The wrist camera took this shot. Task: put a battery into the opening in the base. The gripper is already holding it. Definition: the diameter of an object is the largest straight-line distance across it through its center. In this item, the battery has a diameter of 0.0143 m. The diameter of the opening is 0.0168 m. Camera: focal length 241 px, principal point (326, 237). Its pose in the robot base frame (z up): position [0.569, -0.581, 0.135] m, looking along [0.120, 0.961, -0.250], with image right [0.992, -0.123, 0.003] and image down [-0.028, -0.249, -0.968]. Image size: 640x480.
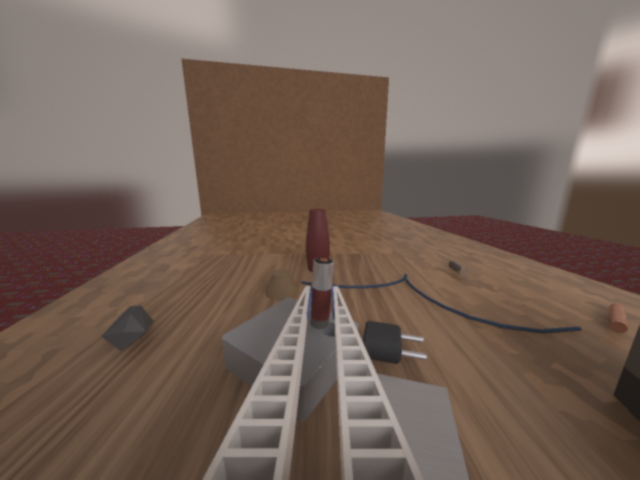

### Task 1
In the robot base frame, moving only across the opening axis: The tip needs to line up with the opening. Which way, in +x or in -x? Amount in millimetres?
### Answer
9 mm +x
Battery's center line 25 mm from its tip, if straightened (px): (319, 293)
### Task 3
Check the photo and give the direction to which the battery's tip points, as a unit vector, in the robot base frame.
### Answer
[-0.06, 0.00, -1.00]
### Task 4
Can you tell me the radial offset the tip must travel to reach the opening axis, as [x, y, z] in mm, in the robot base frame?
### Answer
[8.9, -5.1, 0.0]
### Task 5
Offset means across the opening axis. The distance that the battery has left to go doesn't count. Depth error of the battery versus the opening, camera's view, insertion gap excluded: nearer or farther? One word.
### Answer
farther
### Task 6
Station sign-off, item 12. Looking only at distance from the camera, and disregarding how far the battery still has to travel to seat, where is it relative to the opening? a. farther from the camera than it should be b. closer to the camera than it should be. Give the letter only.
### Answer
a
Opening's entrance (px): (332, 329)
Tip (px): (319, 323)
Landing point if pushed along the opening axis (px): (319, 326)
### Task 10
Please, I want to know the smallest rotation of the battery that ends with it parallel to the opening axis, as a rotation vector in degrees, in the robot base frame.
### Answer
[0, -4, 0]
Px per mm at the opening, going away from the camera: 0.8
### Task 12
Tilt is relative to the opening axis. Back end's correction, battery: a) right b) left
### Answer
b
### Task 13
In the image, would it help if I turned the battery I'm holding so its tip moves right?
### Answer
Yes
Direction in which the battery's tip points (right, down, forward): [-0.06, 0.97, 0.25]
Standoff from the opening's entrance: 2 mm
